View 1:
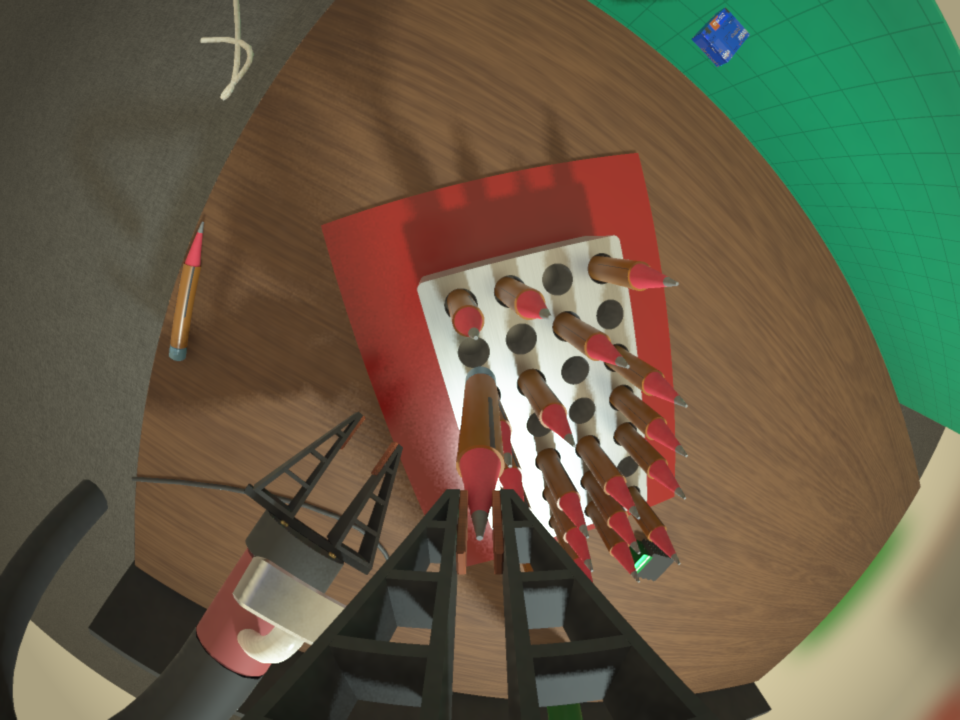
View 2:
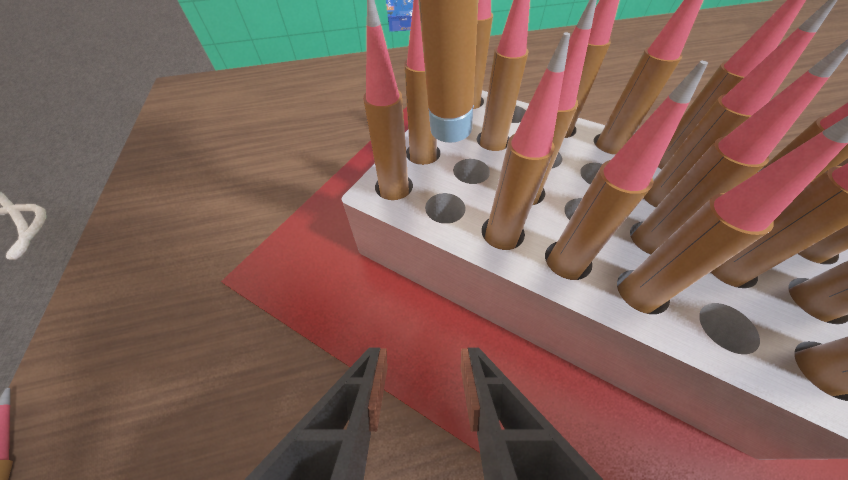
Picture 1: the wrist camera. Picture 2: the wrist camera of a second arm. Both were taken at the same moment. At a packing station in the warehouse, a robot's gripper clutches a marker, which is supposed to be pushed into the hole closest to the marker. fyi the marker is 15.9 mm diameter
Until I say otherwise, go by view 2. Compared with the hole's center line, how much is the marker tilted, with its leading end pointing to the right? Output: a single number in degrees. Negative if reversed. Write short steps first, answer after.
Leading end at (451,129)
30 mm back along its center line: (449,50)
If it were straight, that would be at (457,45)
The difference has a component of 7.2 px to the left
At about 3.3 px/mm, that's 7.2 / 3.3 = 2.2 mm
Its tail end leans asin(2.2 / 30) = 4° that way, so its leading end points to the right
Final answer: 4
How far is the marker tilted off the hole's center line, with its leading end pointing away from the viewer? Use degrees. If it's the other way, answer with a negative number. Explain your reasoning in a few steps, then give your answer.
Leading end at (451,129)
30 mm back along its center line: (449,50)
If it were straight, that would be at (457,45)
The difference has a component of 4.4 px toward the viewer
At about 1.52 px/mm, that's 4.4 / 1.52 = 2.9 mm
Its tail end leans asin(2.9 / 30) = 6° that way, so its leading end points away from the viewer
Final answer: 6
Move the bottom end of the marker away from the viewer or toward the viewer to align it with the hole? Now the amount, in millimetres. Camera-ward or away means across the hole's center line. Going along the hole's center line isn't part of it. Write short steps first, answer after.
View 2: leading end at (451,129), hole at (445,207)
View 1: leading end at (480,380), hole at (473,352)
Let g be the gap along the axis, d the offset away from view 2's camera, and s the offset to the right in view 2
s ≈ 0.4 mm
In view 2 it looks 29.8 mm out along the axis: 0.66 g + 0.75 d = 29.8
In view 1 it looks -1.8 mm across the axis (right is positive): 0.94 d + 0.34 s = -1.8
Solving: g = 47.5 mm, d = -2.1 mm
Final answer: away, 2.1 mm
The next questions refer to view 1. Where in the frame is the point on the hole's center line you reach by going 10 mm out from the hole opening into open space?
(475,356)
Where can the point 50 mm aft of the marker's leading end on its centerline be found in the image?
(480,423)
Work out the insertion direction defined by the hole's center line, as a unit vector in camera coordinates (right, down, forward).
[-0.12, -0.29, 0.95]
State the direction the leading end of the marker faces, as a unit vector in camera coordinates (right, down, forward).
[0.00, -0.29, 0.96]
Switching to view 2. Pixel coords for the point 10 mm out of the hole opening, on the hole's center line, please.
(446,194)
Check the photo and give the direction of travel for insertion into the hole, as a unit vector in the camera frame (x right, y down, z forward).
[0.01, 0.58, 0.82]
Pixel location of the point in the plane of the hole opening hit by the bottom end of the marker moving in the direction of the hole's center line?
(445,210)
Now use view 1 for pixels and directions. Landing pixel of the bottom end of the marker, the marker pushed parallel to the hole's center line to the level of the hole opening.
(471,354)
